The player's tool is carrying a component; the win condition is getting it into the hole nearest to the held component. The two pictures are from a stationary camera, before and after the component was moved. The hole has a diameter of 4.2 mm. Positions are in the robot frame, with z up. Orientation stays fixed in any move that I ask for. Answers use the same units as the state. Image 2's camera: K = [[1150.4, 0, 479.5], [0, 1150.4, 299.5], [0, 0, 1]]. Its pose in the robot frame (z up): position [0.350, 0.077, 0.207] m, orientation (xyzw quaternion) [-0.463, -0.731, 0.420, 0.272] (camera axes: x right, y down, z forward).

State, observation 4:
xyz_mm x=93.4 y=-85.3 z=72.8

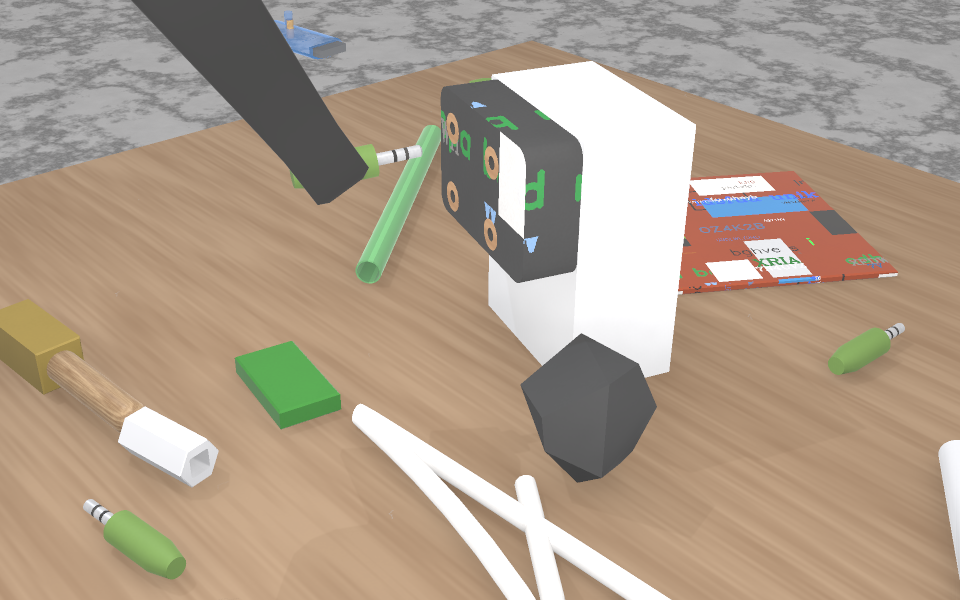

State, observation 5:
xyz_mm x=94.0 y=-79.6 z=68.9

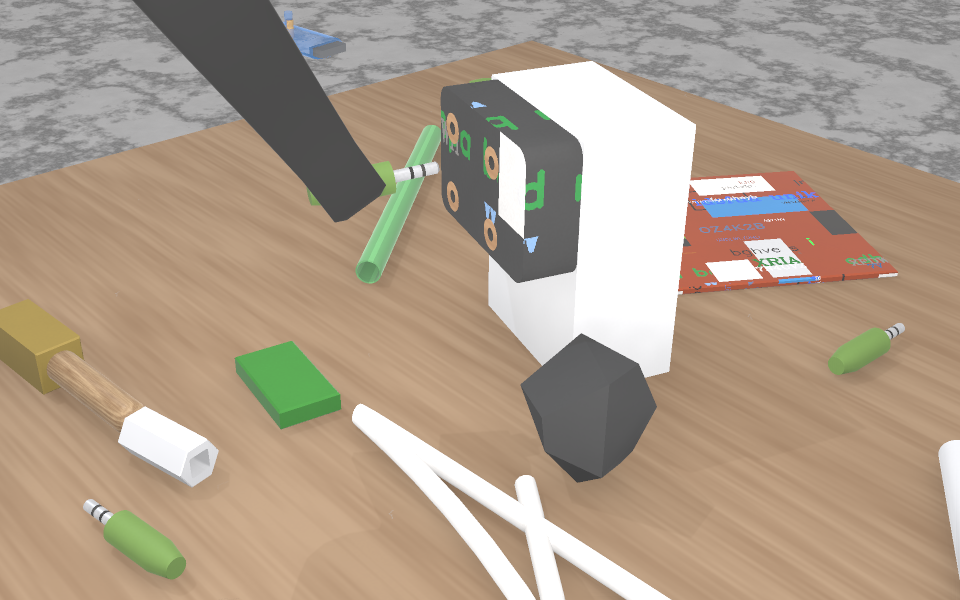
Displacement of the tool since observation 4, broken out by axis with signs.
x=0.6 y=5.7 z=-3.9
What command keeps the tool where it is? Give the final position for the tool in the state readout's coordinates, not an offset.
x=94.0 y=-79.6 z=68.9
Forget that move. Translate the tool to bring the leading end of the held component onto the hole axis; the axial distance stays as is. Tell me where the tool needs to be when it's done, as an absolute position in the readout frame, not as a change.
x=94.0 y=-79.6 z=67.4
